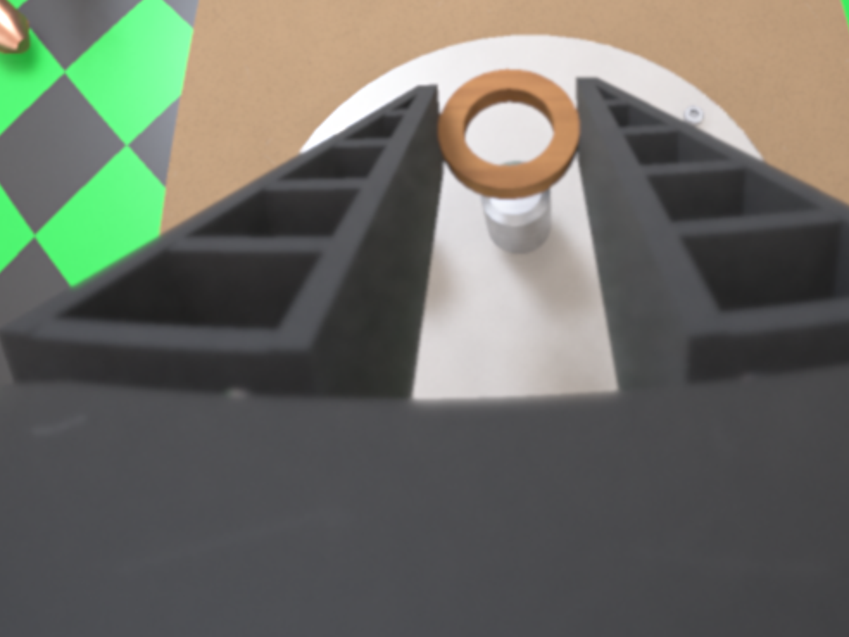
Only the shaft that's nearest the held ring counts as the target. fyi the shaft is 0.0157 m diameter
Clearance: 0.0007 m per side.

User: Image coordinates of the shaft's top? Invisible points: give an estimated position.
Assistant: (515, 189)
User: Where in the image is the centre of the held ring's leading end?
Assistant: (509, 139)
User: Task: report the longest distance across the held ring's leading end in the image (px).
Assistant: 137
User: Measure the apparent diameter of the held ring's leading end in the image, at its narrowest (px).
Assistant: 117
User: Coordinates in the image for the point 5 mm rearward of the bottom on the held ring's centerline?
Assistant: (508, 126)
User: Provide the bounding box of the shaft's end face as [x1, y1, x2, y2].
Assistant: [488, 165, 541, 213]
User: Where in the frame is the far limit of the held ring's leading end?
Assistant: (502, 84)
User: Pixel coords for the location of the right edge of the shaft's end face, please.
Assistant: (541, 186)
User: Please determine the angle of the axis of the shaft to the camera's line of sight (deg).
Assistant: 23
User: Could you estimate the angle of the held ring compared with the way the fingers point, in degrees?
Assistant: 50
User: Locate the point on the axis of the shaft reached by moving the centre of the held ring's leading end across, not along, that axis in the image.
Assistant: (509, 140)
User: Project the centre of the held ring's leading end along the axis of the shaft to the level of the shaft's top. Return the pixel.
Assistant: (515, 188)
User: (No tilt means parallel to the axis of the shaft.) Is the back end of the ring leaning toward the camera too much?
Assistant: No
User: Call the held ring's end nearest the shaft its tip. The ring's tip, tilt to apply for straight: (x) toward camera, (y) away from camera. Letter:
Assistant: y
